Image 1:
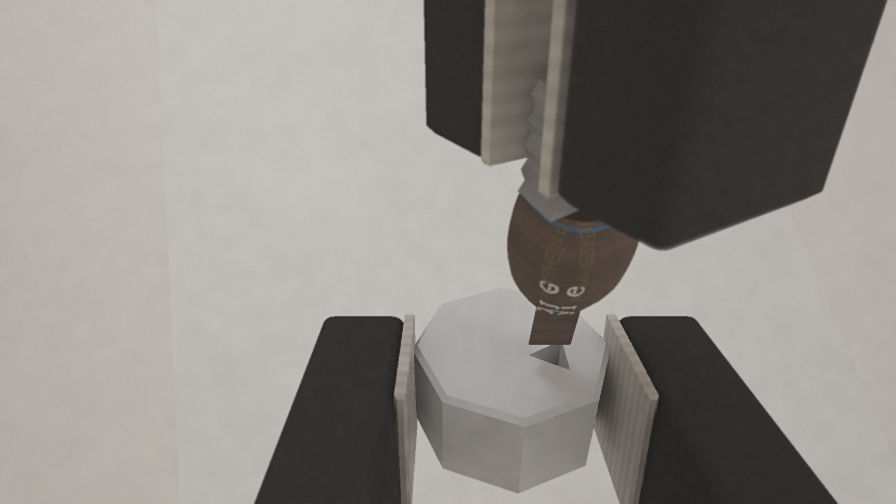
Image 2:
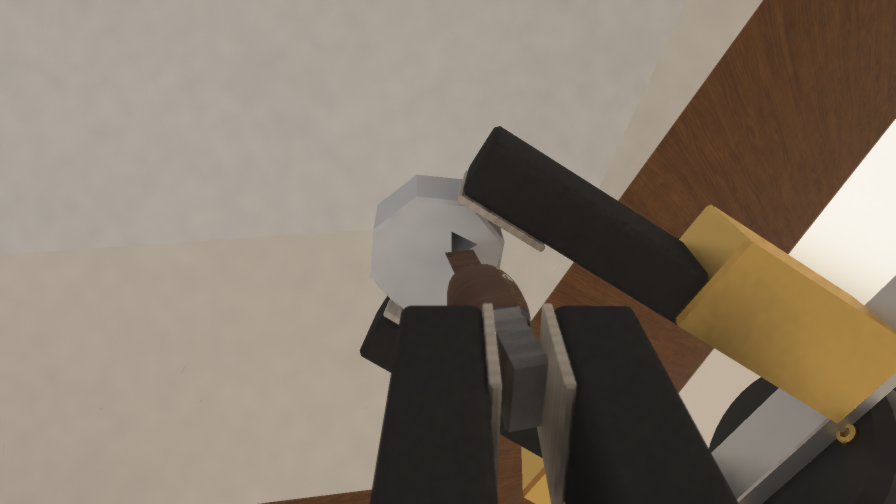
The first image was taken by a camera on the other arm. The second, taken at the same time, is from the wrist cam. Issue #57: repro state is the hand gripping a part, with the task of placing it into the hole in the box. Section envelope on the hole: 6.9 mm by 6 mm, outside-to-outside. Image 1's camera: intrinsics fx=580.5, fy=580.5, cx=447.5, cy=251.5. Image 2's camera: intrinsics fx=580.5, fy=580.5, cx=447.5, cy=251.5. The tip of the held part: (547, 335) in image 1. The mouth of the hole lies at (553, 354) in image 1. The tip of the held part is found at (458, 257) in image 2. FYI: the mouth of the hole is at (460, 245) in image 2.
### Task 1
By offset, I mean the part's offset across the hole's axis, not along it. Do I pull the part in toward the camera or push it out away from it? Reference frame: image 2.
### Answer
Pull it in toward the camera, 1.1 mm.

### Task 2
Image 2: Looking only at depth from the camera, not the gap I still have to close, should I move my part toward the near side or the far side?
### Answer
Toward the near side.

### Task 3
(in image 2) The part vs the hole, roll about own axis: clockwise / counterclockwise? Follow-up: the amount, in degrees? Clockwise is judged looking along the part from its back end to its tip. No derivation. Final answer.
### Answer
counterclockwise, 30 deg

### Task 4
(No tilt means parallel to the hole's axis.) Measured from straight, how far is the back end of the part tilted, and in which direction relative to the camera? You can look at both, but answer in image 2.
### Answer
7°, away from the camera

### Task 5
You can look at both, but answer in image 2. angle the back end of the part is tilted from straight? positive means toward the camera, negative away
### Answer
-7°

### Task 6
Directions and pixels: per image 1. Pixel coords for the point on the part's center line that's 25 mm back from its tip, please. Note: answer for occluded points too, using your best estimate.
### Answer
(577, 214)

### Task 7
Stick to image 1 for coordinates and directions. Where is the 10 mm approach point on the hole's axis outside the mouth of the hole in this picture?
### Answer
(560, 305)

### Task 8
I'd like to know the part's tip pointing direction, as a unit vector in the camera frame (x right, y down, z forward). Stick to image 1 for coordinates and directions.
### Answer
[-0.03, 0.70, 0.71]

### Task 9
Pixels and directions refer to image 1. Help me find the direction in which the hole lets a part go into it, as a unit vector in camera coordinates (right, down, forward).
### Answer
[0.00, 0.84, 0.54]

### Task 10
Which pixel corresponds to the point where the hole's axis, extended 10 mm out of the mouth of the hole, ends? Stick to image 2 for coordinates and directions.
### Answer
(463, 265)

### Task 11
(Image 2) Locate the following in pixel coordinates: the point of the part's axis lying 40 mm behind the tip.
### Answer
(520, 382)

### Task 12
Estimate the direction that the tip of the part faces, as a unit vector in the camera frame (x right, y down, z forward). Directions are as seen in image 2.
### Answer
[-0.24, -0.51, 0.83]

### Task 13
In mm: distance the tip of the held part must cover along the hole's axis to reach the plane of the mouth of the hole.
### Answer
4.1 mm

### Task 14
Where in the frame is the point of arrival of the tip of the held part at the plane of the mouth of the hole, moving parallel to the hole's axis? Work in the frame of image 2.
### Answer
(457, 249)

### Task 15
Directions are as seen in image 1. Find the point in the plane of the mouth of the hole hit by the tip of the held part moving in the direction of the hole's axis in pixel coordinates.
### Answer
(545, 355)

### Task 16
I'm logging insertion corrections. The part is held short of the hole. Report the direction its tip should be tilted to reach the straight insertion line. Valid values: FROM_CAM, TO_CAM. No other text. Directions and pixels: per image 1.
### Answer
TO_CAM

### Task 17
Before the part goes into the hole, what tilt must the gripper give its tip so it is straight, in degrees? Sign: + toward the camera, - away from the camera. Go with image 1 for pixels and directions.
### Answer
+12°
